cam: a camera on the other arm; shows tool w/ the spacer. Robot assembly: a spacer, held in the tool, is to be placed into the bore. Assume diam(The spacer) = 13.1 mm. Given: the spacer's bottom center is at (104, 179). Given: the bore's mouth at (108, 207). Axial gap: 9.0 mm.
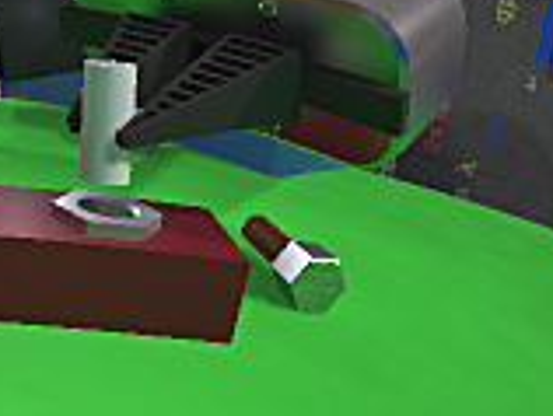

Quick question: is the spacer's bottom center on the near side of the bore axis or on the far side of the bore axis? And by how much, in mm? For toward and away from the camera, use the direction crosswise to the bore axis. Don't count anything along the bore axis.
Can't tell exactly from this view: probably between 9.0 mm to the near side and 5.0 mm to the far side. I'd look again from closer, or from another side.
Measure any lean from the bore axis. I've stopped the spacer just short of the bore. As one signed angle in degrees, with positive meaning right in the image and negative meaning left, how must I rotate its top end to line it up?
4°
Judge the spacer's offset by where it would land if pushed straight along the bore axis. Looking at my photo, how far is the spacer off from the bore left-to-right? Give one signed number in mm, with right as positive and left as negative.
-2.2 mm
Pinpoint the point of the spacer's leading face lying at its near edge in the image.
(103, 184)
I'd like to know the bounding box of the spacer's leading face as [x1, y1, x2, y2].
[79, 174, 129, 185]
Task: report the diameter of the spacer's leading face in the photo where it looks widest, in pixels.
51
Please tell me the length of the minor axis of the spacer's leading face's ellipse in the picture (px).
10
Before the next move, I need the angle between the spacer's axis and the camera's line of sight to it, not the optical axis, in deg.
78
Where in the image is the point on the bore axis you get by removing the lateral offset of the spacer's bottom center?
(113, 175)
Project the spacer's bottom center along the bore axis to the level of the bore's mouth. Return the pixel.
(99, 212)
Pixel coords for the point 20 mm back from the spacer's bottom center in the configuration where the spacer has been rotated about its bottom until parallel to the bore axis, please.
(114, 105)
